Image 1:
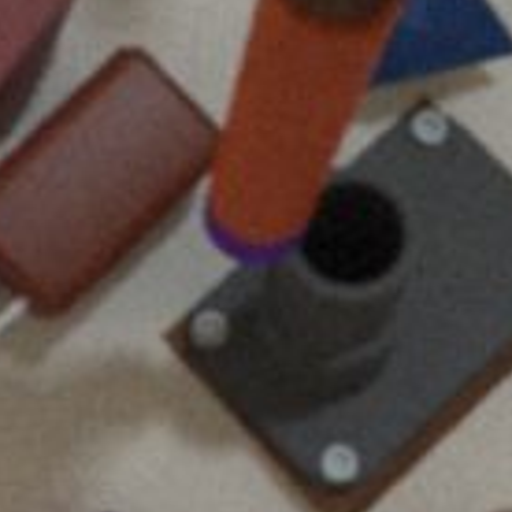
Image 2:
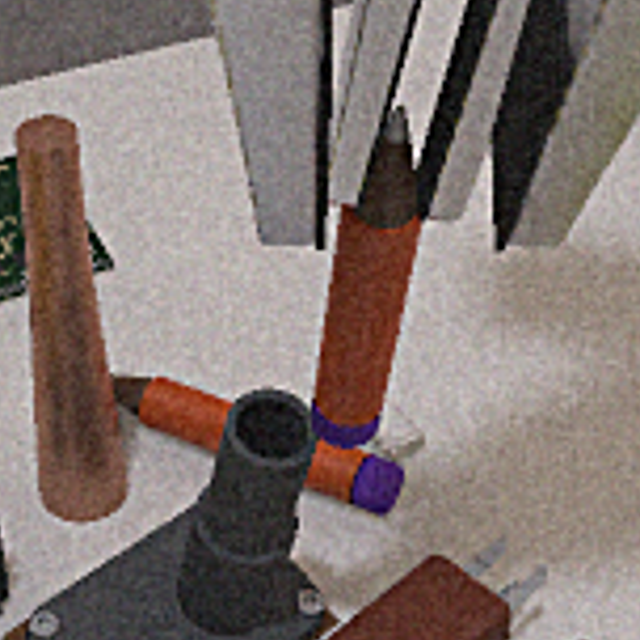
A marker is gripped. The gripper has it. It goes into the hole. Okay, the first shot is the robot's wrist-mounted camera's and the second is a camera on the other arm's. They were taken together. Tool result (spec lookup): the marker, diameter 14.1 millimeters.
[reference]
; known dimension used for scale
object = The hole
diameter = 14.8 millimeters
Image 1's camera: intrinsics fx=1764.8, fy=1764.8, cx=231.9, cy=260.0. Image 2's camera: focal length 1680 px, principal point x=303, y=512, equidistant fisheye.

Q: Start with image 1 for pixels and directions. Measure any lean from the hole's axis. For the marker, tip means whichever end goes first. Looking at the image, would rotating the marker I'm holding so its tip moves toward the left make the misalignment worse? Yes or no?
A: Yes

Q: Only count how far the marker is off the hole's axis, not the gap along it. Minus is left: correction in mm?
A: 13.6 mm

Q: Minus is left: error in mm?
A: -13.6 mm

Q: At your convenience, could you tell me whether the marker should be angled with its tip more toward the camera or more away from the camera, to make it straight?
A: Away

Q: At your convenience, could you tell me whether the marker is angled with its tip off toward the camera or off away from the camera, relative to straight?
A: Toward
